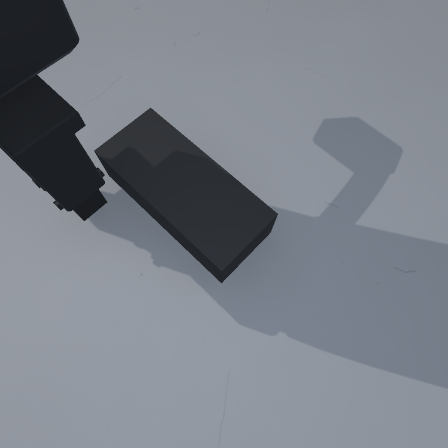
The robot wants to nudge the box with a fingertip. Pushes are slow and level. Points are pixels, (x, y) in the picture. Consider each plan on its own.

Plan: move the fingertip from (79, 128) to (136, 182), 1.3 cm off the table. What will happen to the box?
It slides, and turns counterclockwise by about 5° (seen from above).

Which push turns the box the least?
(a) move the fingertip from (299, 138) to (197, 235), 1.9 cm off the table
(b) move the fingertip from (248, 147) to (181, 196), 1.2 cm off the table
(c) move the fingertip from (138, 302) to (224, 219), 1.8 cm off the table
(b)

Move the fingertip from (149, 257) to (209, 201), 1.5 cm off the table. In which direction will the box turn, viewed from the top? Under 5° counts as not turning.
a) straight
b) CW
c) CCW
c

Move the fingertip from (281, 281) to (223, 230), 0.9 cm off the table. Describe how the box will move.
It slides along with almost no turn.

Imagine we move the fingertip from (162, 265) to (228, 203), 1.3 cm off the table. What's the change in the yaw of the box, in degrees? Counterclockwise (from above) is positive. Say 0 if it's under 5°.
40
